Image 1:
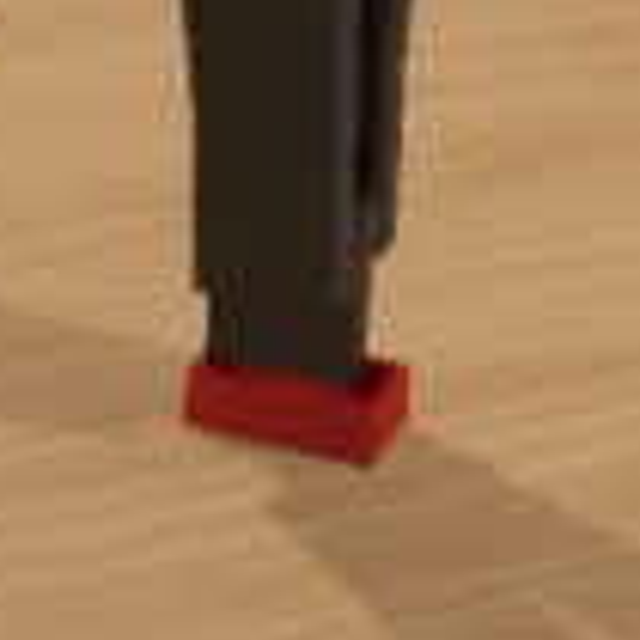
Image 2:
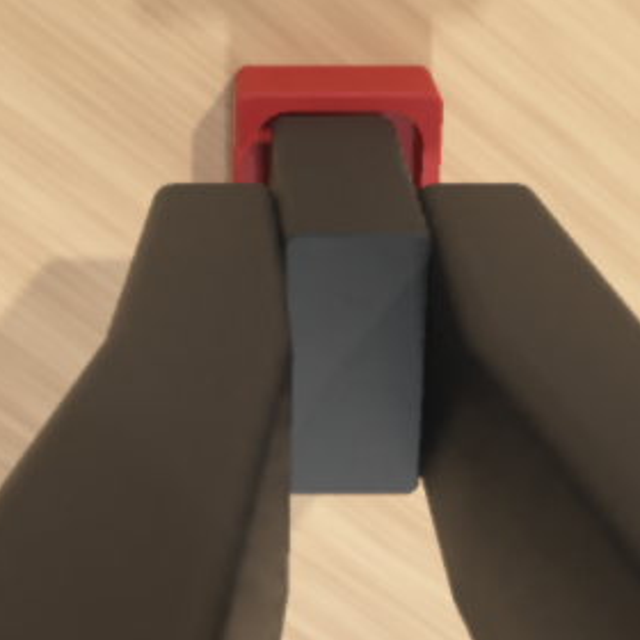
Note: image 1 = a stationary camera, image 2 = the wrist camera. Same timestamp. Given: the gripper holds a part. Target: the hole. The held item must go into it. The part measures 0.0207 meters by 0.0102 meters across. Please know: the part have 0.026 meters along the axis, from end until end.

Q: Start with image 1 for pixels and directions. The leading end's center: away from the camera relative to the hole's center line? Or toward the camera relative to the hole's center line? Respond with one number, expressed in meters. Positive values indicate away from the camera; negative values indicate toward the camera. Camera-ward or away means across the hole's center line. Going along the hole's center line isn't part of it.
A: 0.000

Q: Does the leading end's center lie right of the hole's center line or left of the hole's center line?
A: left

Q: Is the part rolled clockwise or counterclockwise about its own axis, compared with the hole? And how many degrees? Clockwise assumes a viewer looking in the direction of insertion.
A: 0°
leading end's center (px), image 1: [284, 356]
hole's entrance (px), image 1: [299, 367]
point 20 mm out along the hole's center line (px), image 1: [309, 237]
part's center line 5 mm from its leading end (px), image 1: [286, 324]
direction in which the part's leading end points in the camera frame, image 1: [-0.03, 0.92, 0.40]
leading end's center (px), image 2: [329, 231]
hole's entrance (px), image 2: [335, 248]
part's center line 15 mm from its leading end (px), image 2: [342, 304]
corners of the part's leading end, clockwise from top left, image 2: [271, 115], [394, 115], [384, 341], [267, 341]
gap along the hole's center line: 0.001 m
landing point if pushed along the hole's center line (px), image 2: [328, 225]
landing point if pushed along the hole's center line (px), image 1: [283, 365]
